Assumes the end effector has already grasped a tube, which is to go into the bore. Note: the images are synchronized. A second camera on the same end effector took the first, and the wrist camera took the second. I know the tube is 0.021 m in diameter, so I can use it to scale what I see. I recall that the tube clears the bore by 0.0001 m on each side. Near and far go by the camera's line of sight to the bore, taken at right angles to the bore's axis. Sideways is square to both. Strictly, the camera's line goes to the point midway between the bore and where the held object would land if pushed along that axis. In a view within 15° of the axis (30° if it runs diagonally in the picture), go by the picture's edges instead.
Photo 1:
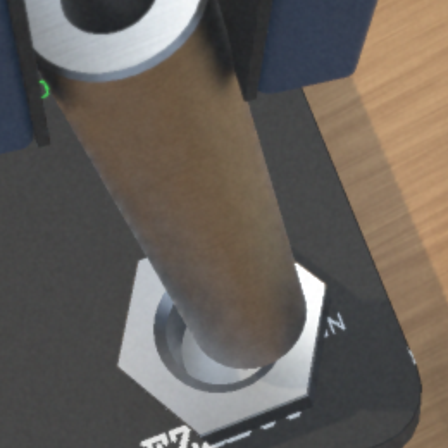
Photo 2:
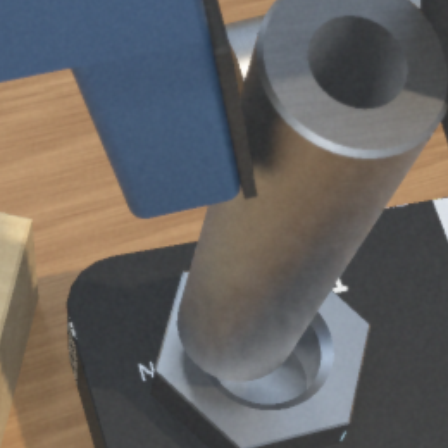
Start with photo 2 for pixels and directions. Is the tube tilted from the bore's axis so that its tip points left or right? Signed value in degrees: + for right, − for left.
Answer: -3

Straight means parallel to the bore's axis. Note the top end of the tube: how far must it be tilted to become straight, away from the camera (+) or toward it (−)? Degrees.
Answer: 7°

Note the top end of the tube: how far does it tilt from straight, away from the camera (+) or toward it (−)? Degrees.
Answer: -7°

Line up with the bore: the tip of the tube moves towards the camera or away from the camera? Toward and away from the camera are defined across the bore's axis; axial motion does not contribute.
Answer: Away

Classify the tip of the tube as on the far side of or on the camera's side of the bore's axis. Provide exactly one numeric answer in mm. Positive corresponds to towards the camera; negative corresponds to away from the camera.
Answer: +1
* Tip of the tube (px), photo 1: (248, 313)
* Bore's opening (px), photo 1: (220, 325)
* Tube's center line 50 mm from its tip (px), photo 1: (188, 174)
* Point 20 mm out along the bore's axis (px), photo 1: (201, 296)
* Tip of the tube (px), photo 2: (237, 324)
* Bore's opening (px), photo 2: (266, 346)
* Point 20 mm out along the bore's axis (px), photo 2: (283, 298)
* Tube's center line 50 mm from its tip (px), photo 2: (289, 211)
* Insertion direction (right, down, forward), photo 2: [-0.27, 0.35, 0.90]
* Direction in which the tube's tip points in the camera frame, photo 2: [-0.30, 0.22, 0.93]
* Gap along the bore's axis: 8 mm
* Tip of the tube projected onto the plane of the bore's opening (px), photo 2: (232, 342)
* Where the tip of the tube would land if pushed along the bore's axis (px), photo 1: (254, 324)

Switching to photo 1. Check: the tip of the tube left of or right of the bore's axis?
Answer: Right

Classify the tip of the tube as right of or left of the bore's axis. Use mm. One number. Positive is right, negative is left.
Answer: +5
